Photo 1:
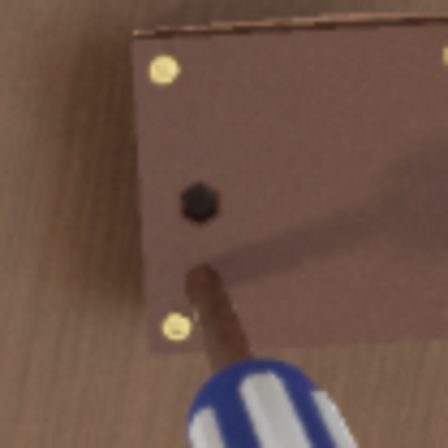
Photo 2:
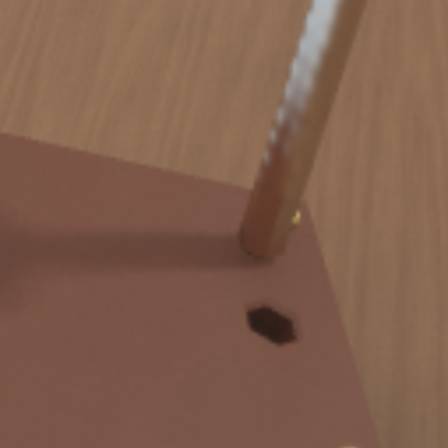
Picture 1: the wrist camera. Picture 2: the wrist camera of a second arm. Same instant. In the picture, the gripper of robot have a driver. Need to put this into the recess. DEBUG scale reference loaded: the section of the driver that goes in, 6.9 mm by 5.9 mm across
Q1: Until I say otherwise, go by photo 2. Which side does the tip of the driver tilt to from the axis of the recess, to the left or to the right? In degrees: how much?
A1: right, 10°
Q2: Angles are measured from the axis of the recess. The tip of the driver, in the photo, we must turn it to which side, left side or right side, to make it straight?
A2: left
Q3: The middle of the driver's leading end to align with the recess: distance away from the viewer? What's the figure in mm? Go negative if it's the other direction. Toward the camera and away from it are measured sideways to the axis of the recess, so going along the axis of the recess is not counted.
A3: -12.3
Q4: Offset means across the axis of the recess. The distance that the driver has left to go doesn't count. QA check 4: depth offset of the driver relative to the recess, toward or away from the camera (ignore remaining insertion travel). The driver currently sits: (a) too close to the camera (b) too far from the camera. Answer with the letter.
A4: b
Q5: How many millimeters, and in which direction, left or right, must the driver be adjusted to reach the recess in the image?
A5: 6.5 mm, right
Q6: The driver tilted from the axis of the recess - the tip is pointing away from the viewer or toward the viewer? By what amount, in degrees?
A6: toward, 3°
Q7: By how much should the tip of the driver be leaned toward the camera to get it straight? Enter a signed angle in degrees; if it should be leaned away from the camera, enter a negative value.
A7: -3°
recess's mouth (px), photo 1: [200, 204]
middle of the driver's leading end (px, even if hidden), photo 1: [201, 280]
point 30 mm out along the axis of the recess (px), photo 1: [200, 239]
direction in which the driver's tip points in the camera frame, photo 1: [-0.02, -0.24, 0.97]
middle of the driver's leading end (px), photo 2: [259, 247]
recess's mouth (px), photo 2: [273, 321]
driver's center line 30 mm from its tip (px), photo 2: [321, 55]
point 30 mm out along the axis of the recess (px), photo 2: [375, 144]
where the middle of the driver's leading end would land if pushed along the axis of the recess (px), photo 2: [257, 250]
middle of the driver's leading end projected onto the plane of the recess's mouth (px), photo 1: [201, 279]
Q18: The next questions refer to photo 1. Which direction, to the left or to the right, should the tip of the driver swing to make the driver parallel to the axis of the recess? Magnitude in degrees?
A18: right, 8°
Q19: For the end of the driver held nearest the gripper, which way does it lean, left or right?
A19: right
